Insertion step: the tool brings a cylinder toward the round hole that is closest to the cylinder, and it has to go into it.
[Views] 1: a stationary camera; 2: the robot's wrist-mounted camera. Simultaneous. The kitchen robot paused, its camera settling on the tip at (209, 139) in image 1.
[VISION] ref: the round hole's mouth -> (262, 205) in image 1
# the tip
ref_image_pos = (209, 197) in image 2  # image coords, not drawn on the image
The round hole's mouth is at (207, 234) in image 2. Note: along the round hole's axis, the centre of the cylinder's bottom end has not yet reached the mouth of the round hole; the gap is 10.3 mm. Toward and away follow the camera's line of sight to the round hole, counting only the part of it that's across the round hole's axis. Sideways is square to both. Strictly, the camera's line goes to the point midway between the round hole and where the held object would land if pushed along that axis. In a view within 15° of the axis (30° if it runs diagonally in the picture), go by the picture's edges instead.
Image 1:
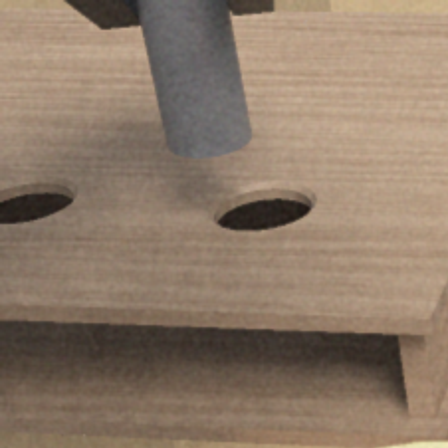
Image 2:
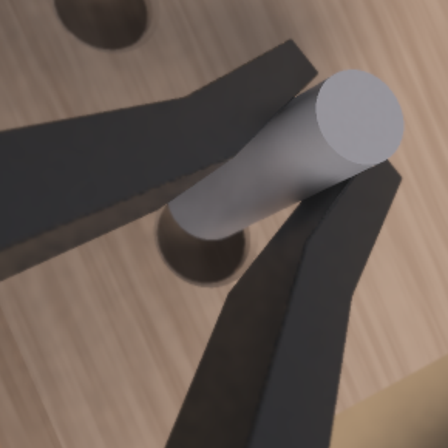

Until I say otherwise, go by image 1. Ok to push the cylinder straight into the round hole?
No. Shift the cylinder 4.5 mm right and 2.1 mm away from the camera. Then guide it straight in.
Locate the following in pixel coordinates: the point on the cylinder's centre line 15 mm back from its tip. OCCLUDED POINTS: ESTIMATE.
(184, 14)
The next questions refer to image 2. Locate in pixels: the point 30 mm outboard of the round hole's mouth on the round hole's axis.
(336, 168)
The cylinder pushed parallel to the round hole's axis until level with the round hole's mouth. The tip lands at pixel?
(169, 219)
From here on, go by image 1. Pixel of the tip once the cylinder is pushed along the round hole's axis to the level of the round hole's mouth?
(226, 219)
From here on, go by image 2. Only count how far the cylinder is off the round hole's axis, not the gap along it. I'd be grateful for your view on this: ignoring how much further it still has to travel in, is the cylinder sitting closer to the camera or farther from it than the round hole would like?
closer
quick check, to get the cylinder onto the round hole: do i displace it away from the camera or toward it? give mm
away from the camera, 3.2 mm
